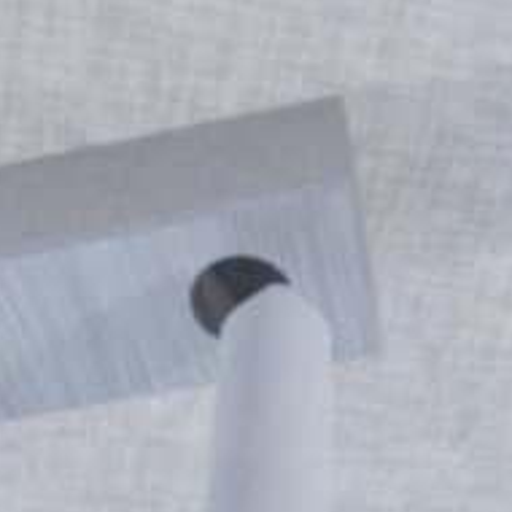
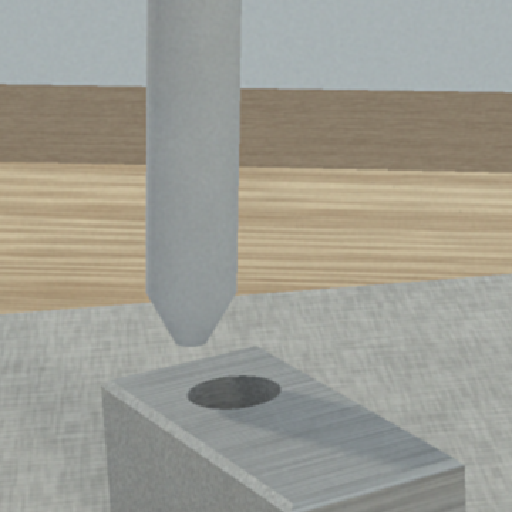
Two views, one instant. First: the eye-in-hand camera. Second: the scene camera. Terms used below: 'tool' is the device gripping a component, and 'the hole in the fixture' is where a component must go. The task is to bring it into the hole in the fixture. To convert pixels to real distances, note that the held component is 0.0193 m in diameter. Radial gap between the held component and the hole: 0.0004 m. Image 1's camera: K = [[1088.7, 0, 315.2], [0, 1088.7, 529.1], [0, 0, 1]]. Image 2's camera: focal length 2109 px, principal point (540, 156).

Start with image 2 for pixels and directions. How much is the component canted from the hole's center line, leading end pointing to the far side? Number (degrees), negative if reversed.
2
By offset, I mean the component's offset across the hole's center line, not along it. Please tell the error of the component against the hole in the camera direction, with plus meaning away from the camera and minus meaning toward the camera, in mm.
+5.2 mm
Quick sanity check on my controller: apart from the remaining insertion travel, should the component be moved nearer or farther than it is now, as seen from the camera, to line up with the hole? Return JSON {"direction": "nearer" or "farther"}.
{"direction": "nearer"}
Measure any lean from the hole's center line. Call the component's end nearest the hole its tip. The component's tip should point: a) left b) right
b
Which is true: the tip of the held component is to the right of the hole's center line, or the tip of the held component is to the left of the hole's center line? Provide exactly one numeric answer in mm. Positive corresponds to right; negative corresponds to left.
-8.6
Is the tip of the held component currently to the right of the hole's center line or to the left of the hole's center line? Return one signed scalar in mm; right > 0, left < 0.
-8.6
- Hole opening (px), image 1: (241, 301)
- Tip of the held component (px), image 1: (278, 300)
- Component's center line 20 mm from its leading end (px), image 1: (274, 372)
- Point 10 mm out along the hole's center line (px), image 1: (241, 331)
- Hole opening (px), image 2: (234, 392)
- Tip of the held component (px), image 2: (190, 341)
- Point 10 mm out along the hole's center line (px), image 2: (231, 348)
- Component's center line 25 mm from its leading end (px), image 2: (191, 231)
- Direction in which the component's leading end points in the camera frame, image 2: [-0.05, 0.96, 0.26]
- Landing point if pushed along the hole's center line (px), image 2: (193, 386)
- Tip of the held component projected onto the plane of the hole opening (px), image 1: (277, 268)
